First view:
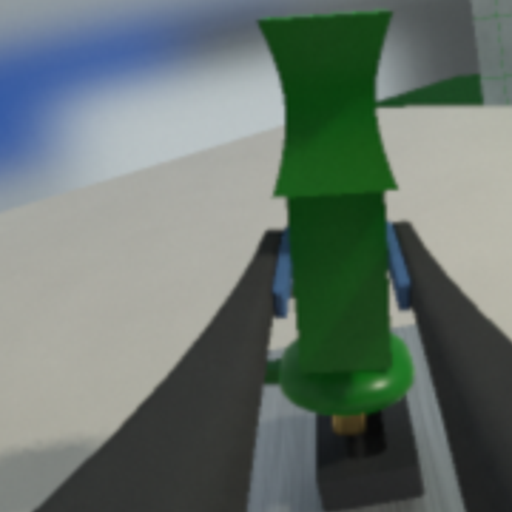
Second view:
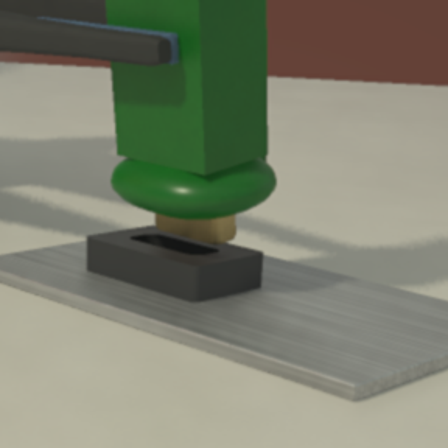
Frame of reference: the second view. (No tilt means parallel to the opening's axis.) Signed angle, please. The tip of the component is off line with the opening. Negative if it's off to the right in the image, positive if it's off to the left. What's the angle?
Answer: -5°
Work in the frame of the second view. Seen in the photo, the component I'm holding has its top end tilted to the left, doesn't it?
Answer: Yes
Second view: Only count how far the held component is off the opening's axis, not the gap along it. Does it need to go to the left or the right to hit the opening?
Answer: left
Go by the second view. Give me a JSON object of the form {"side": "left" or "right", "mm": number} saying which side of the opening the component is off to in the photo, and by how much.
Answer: {"side": "right", "mm": 4.2}
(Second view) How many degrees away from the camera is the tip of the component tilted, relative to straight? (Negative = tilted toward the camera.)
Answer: 6°
